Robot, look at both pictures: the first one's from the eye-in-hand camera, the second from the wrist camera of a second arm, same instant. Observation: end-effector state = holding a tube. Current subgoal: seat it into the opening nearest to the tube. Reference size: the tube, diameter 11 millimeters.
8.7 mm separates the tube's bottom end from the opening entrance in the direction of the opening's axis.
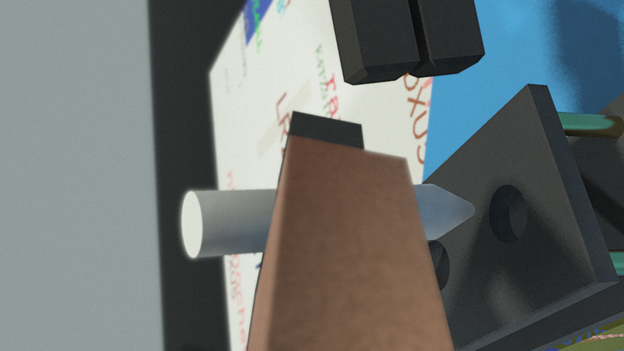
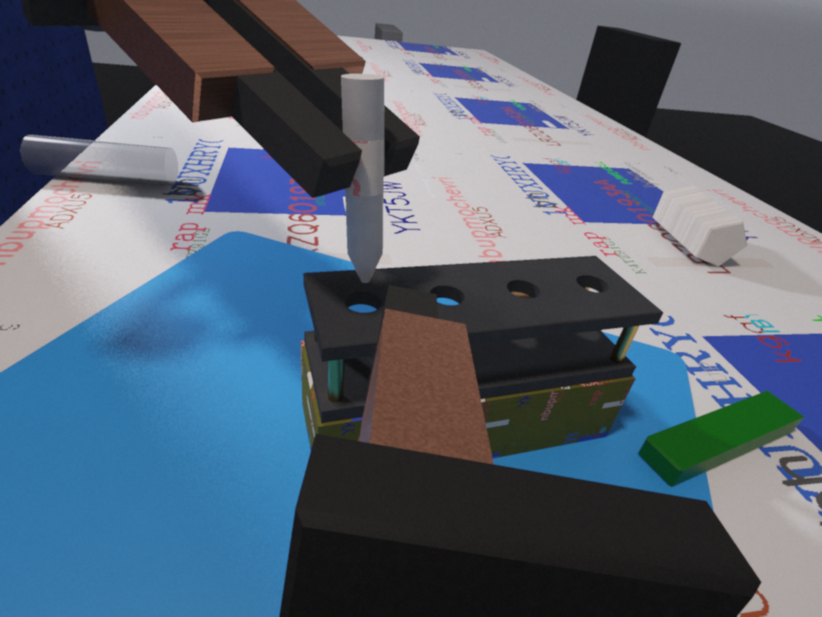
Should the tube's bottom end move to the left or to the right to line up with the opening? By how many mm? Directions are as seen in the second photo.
0 mm
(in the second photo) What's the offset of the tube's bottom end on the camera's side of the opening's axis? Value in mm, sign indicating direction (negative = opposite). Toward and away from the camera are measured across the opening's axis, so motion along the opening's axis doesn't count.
+1
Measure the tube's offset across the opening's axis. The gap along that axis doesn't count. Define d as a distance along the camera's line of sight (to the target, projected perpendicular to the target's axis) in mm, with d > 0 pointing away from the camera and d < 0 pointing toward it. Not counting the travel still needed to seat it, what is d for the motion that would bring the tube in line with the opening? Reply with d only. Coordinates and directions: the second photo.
1
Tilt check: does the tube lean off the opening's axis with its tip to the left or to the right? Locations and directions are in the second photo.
Right
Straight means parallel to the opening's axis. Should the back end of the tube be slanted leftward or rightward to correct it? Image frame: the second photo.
It should be slanted rightward.
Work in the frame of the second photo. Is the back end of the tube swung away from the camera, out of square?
Yes
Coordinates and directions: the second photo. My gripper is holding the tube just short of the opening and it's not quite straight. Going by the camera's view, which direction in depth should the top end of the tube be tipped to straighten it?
Toward the camera
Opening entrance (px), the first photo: [507, 214]
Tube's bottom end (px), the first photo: [470, 209]
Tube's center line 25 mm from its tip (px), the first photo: [365, 215]
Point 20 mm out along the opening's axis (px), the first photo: [423, 214]
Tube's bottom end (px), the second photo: [365, 280]
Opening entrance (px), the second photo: [362, 301]
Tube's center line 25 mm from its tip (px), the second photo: [364, 204]
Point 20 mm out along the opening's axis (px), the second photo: [366, 247]
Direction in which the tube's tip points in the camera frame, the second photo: [-0.03, 0.84, 0.54]
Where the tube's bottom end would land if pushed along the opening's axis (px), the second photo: [363, 303]
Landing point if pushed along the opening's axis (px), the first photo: [505, 209]
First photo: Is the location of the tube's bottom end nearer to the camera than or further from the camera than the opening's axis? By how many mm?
Further, 1 mm
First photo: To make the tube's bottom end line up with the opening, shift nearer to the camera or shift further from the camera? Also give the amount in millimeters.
Nearer, 1 mm
